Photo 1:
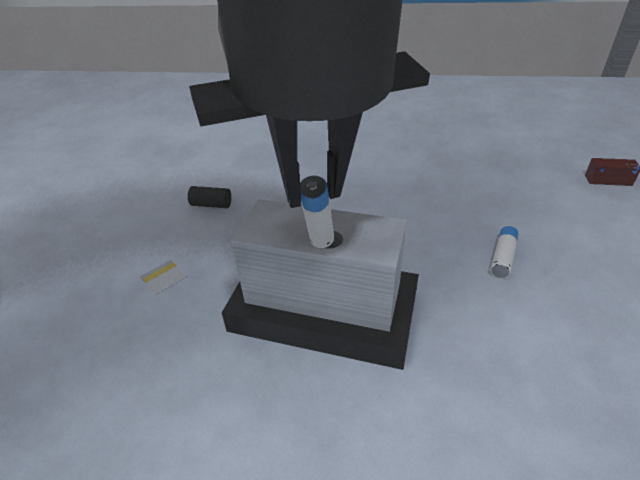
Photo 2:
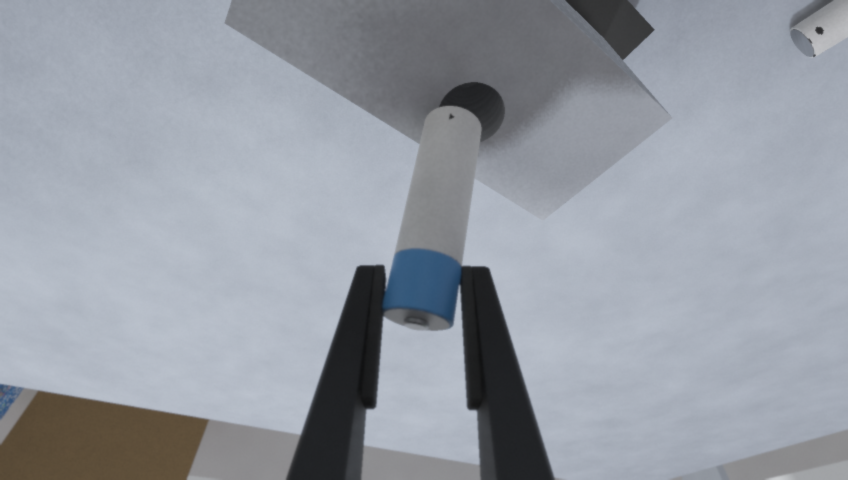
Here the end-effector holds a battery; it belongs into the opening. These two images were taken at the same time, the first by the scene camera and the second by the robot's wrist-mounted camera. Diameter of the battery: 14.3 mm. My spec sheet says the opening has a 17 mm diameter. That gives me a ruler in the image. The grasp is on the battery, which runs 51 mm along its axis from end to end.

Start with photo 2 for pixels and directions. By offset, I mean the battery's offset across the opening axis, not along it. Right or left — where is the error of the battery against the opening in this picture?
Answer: Left
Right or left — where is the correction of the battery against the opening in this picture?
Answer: Right
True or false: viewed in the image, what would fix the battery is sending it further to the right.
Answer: True
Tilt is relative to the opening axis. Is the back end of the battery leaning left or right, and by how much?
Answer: Left, 12°
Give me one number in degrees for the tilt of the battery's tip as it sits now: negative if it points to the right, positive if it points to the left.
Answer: -12°
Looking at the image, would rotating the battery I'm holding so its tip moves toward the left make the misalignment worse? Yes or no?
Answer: No
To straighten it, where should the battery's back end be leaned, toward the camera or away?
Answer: It should be leaned toward the camera.
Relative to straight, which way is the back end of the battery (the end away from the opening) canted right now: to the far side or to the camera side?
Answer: Far side
